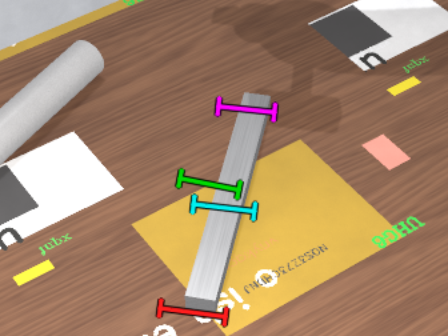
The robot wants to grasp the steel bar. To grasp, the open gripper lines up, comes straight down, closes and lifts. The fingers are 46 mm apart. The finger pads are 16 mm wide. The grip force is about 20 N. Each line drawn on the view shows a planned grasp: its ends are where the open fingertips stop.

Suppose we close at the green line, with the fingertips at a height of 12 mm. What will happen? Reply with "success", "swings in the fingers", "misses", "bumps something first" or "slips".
bumps something first
